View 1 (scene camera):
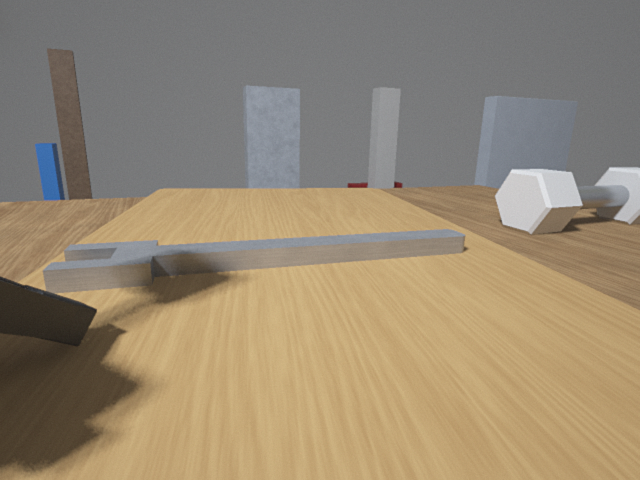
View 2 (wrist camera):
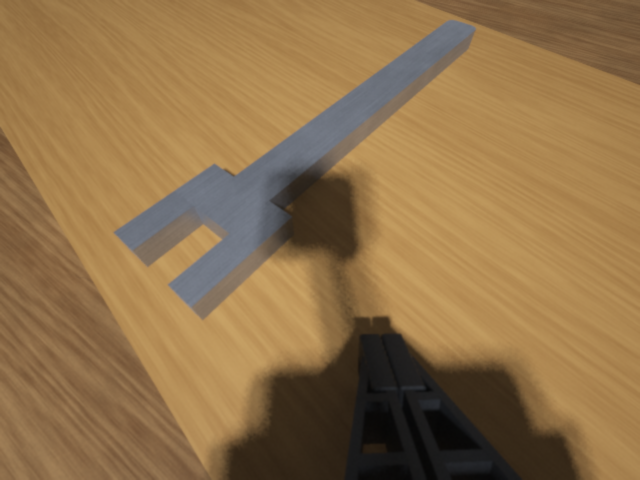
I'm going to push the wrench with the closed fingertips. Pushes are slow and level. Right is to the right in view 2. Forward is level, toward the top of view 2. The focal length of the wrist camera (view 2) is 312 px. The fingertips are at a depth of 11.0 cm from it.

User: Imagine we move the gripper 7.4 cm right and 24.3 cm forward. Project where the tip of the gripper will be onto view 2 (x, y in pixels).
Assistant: [440, 34]

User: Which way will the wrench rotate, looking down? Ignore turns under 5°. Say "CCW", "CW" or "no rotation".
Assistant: CCW
